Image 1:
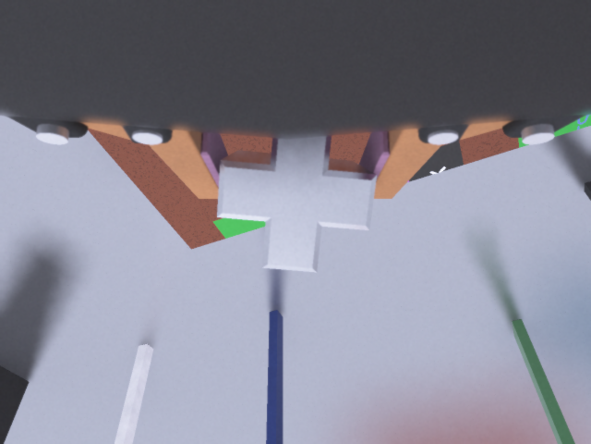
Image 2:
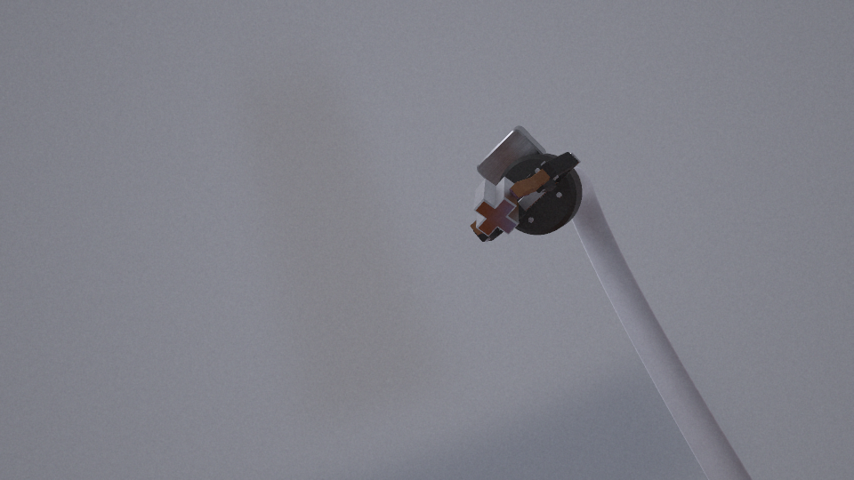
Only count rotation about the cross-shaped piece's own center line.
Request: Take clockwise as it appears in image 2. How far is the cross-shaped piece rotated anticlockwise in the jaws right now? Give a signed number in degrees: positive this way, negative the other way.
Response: +5.3
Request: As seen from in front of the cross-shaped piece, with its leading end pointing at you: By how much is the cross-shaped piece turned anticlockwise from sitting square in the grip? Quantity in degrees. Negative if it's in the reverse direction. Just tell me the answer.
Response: +5.3
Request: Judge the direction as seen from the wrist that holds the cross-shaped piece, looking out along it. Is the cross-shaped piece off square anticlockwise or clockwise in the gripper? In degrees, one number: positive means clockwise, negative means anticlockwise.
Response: +5.3
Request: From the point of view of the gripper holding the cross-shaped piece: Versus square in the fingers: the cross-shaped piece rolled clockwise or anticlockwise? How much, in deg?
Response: clockwise, 5.3°
